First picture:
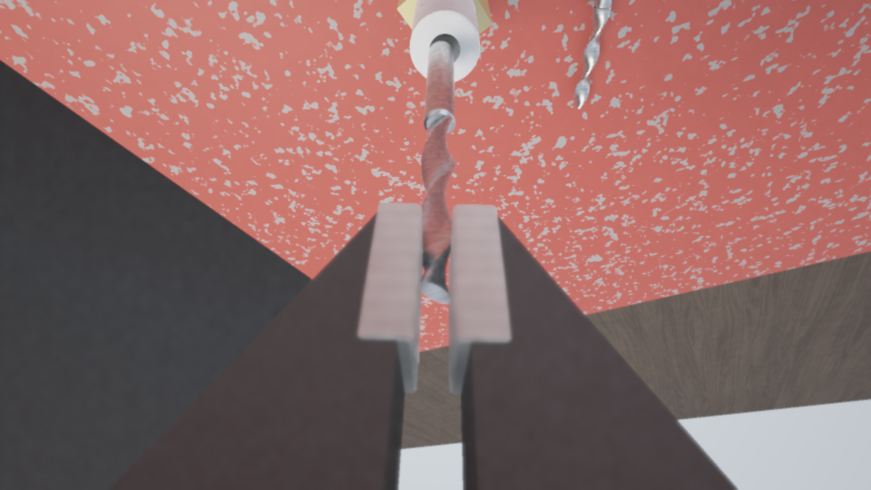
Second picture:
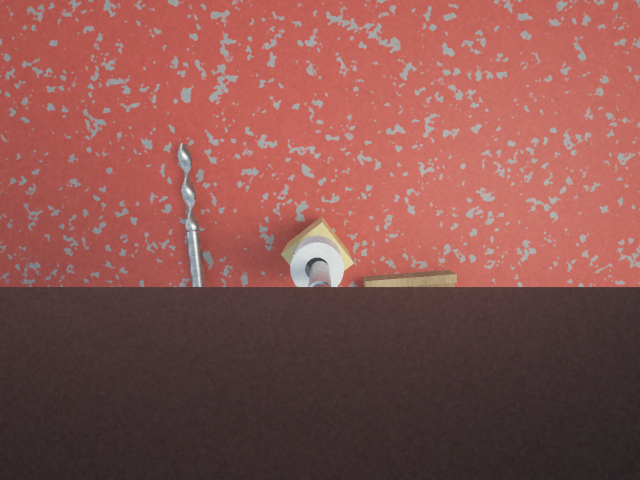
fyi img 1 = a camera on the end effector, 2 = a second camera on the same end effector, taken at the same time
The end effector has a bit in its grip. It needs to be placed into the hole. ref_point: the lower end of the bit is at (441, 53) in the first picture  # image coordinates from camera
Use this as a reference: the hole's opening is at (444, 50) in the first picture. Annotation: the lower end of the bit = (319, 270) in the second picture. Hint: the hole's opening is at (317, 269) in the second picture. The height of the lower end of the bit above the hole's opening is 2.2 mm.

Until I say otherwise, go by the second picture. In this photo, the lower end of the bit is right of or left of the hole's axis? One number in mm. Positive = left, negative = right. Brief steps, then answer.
Leading end at (319, 270), hole at (317, 269)
Gap along the axis ≈ 2.2 mm
Pushed straight in, it lands at (319, 269)
Its miss has a component of 2.9 px right
Scale that way ≈ 2.29 px/mm
Offset = 2.9 / 2.29 = 1.3 mm
So: -1.3
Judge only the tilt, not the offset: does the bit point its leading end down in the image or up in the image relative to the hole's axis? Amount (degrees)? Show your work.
Leading end at (319, 270)
30 mm back along its center line: (319, 285)
If it were straight, that would be at (319, 285)
The difference has a component of 0.1 px down in the image
At about 2.71 px/mm, that's 0.1 / 2.71 = 0.0 mm
Its rear end leans asin(0.0 / 30) = 0° that way
So: 0°
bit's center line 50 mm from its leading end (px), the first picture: (438, 143)
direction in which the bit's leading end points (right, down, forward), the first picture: [0.02, -0.77, 0.64]
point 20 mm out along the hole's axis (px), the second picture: (316, 278)
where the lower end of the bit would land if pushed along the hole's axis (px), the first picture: (441, 50)
